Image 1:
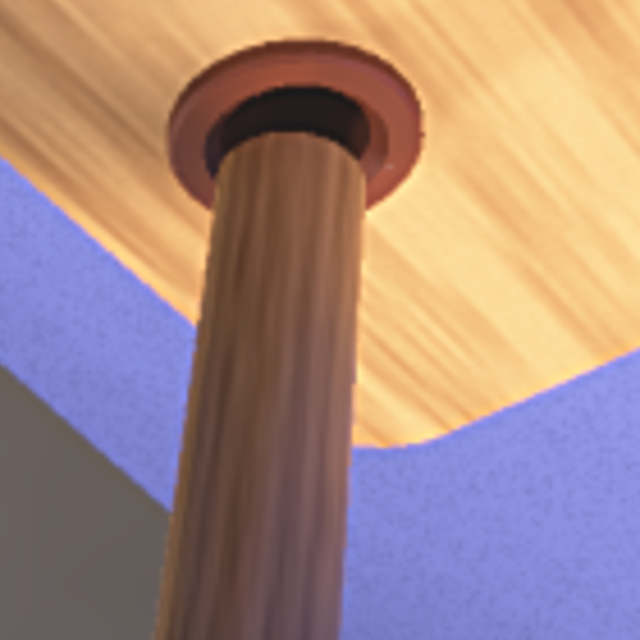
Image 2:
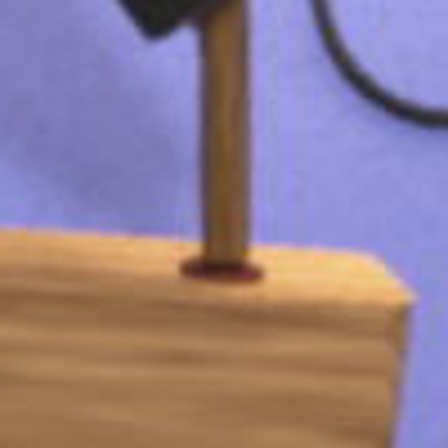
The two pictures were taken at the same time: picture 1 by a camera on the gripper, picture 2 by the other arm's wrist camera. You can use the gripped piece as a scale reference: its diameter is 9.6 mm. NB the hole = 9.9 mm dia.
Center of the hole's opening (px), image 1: (297, 149)
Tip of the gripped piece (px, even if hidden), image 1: (292, 179)
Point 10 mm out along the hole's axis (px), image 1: (305, 270)
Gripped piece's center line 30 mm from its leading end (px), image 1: (252, 591)
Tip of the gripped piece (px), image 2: (225, 256)
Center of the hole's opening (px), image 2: (222, 265)
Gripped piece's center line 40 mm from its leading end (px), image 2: (224, 47)
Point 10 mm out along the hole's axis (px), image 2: (227, 213)
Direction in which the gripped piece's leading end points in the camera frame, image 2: [0.02, 0.98, 0.19]
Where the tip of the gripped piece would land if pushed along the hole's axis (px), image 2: (224, 265)
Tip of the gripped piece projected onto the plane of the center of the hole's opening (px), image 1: (291, 157)
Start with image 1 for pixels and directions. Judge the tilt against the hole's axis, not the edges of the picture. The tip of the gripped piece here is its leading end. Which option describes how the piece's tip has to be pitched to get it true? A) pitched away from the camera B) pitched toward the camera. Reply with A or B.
B
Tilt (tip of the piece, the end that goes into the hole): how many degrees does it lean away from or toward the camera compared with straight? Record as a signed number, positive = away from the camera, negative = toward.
3°
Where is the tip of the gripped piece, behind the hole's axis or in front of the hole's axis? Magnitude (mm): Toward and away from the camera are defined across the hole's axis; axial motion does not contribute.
Behind, 1 mm
